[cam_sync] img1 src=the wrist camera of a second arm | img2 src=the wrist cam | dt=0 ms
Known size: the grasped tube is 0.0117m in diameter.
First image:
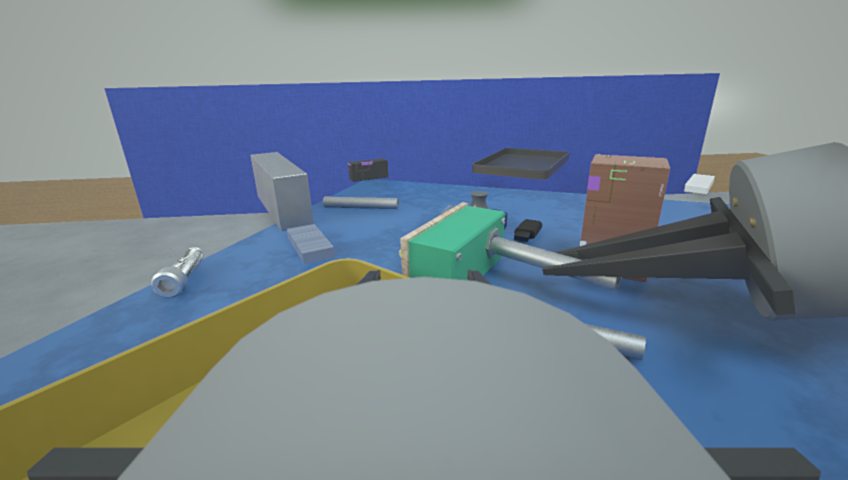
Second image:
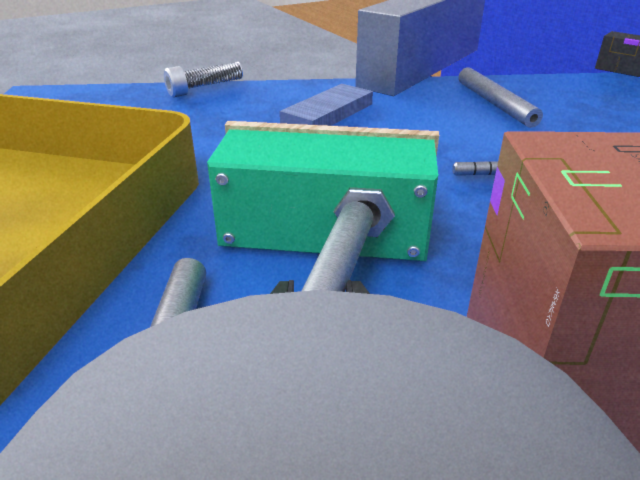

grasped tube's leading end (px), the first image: (494, 244)
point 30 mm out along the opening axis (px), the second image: (358, 264)
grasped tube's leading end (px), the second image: (357, 215)

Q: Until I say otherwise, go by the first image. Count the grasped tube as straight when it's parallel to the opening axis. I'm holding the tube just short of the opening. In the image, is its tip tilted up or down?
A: Up

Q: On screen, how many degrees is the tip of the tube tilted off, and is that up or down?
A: 5°, up
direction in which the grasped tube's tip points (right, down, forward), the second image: [0.28, -0.55, 0.78]
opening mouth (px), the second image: (364, 214)
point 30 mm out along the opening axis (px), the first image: (537, 251)

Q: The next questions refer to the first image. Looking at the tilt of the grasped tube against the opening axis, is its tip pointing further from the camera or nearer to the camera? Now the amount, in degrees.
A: further, 8 deg

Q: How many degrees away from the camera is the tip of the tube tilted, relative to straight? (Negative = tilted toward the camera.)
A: 8°
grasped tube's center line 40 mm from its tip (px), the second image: (326, 285)
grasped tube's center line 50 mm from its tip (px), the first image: (565, 265)
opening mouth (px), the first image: (494, 243)
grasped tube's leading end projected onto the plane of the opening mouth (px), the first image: (493, 244)

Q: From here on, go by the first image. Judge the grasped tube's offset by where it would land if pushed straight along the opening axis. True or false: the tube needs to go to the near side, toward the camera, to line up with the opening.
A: False

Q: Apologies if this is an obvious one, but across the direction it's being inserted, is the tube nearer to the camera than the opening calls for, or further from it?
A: nearer
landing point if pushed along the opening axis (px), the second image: (357, 214)

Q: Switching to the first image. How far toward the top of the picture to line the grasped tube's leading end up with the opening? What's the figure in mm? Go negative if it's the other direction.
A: 0.9

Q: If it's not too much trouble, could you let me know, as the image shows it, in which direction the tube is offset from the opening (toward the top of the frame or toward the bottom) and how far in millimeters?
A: Toward the bottom of the frame, 0.9 mm
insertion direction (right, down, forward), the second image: [0.13, -0.56, 0.82]

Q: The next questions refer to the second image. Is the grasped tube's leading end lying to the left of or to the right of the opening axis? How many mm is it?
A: left, 2.3 mm

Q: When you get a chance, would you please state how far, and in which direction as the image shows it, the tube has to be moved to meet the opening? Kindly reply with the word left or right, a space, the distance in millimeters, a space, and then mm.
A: right 2.3 mm
